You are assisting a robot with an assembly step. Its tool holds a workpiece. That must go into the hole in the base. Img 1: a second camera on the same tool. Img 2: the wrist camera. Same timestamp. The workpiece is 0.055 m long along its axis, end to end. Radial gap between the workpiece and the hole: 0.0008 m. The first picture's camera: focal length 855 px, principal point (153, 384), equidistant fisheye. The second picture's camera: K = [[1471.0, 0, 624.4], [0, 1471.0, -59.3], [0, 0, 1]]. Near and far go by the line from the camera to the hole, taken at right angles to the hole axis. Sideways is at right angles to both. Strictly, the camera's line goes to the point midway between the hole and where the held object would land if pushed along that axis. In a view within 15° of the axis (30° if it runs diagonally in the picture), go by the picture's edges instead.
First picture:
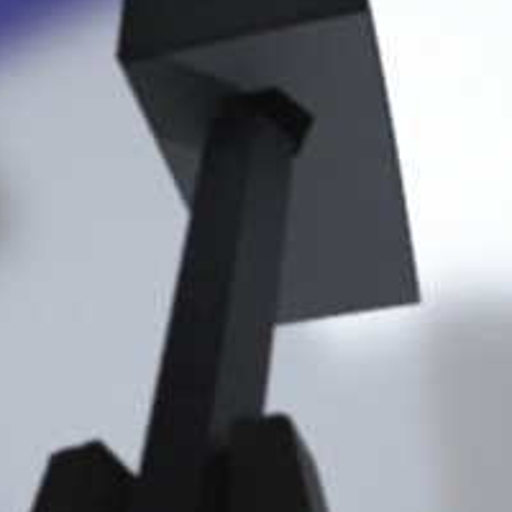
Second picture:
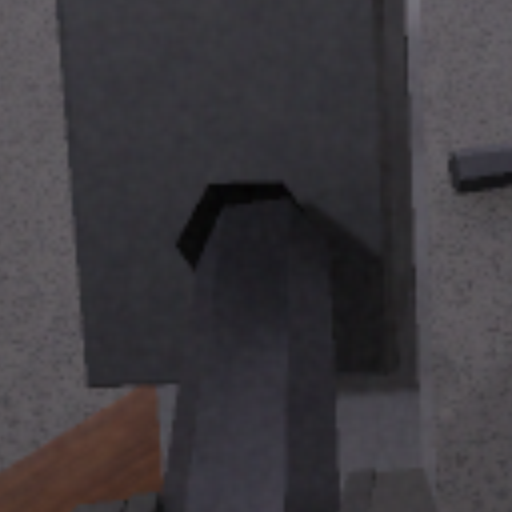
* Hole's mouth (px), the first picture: (260, 128)
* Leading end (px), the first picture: (247, 145)
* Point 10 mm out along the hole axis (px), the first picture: (263, 186)
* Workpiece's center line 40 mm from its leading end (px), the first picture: (200, 444)
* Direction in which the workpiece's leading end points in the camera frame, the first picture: [0.17, -0.85, 0.50]
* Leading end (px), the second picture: (263, 252)
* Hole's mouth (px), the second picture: (249, 242)
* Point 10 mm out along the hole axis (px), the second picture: (230, 287)
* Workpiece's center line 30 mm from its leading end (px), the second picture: (254, 424)
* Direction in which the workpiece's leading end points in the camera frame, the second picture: [-0.21, -0.22, 0.95]
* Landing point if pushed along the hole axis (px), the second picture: (267, 241)
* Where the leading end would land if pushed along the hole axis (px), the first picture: (246, 131)
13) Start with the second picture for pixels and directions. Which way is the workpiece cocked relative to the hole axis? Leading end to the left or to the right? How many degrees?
Left, 7°
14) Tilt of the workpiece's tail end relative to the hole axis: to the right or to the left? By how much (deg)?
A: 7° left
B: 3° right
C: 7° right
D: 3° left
C
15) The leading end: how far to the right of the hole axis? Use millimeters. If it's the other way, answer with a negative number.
1.6
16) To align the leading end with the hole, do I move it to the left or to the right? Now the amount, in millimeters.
Left, 1.6 mm
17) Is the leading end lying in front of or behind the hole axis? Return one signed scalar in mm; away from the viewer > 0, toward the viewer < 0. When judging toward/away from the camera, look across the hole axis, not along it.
-0.7
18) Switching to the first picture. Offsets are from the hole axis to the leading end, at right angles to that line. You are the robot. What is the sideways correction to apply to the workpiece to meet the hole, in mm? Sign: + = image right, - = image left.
+1.7 mm
